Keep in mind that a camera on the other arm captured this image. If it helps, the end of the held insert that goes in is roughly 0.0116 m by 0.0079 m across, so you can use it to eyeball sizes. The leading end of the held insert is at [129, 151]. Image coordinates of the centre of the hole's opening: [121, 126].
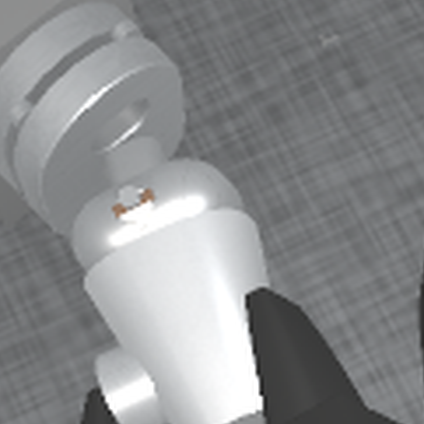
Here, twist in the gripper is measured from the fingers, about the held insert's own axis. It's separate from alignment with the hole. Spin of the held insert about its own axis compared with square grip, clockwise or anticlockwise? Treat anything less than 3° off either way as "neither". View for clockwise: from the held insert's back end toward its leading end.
clockwise
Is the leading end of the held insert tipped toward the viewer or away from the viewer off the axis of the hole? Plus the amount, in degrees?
6° away
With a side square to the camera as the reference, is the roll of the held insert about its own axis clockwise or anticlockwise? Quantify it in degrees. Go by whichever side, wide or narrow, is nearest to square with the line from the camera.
12° anticlockwise
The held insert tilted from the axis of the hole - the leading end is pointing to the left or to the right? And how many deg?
20° right
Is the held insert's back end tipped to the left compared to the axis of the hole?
yes
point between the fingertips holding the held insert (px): [191, 348]
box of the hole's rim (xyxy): [94, 101, 148, 151]
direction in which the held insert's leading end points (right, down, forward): [-0.37, -0.88, 0.29]
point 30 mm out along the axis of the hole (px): [230, 237]
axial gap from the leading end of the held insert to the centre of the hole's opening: 4.6 mm
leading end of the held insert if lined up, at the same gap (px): [137, 143]
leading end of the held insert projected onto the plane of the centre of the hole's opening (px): [112, 135]
